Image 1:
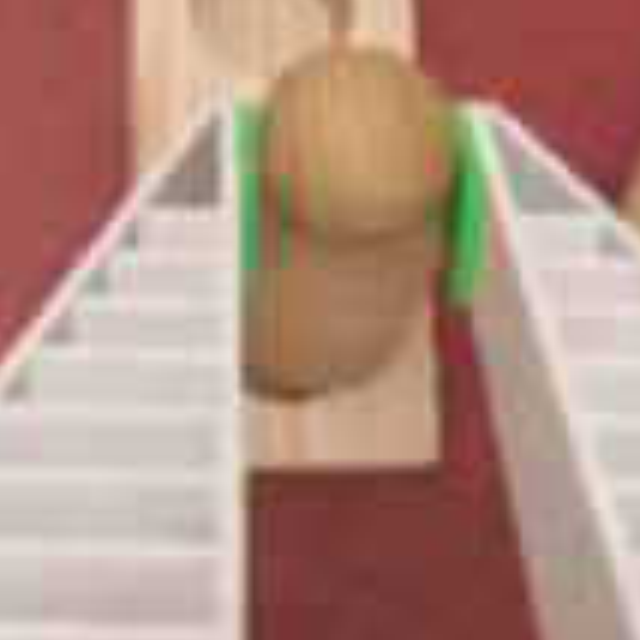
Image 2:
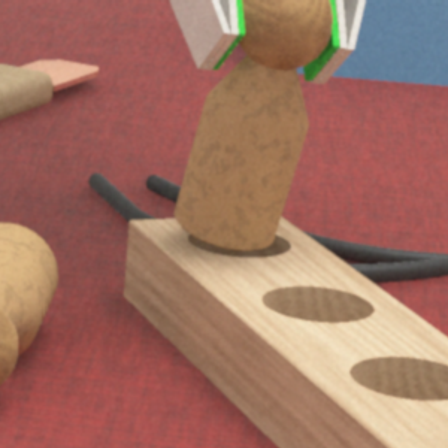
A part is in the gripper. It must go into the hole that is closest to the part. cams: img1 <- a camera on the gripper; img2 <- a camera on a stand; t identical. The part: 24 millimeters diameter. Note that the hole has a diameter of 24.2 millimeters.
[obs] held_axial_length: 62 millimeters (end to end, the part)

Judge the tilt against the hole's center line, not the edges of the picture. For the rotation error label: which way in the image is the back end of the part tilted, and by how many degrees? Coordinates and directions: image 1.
Left, 6°

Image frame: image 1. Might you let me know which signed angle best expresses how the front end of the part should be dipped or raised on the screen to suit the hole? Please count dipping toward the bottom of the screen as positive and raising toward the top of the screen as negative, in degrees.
-11°

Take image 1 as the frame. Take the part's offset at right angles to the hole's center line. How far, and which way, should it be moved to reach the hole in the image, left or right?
4 mm left
